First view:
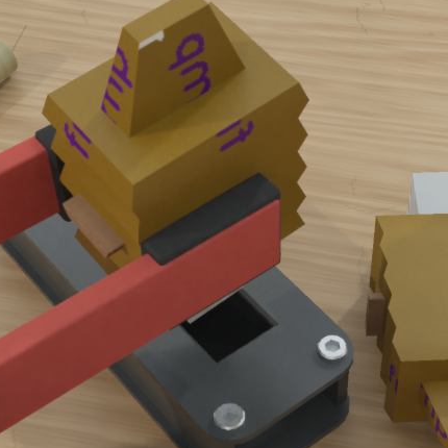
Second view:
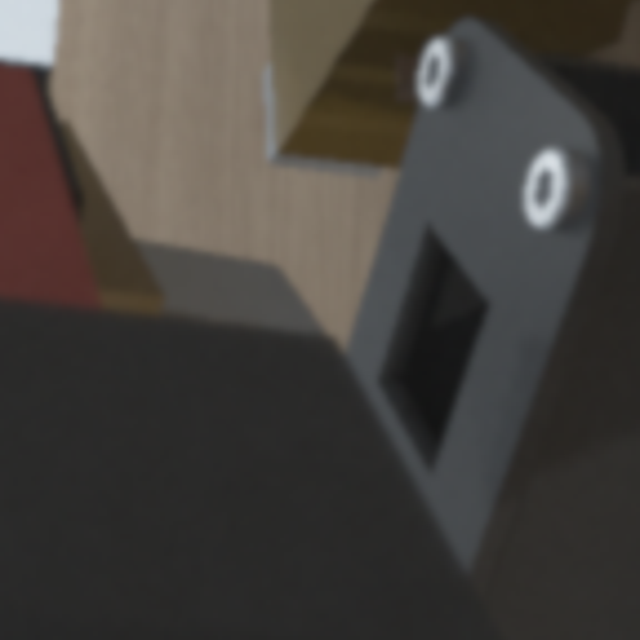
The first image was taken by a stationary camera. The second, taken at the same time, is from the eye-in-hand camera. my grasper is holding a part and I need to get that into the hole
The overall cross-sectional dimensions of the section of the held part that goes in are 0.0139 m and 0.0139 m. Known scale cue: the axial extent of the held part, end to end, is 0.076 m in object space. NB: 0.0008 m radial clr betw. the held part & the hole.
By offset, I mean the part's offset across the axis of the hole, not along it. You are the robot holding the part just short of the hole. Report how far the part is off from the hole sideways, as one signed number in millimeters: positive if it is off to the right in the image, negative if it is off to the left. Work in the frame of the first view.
-5 mm
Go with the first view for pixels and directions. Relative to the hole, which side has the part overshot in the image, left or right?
Left
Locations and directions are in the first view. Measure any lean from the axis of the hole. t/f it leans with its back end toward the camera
true
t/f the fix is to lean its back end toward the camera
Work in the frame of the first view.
false
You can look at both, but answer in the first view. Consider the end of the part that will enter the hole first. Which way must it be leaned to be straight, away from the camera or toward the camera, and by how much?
Toward the camera, 7°
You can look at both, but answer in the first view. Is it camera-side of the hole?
Yes.
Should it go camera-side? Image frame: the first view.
No.
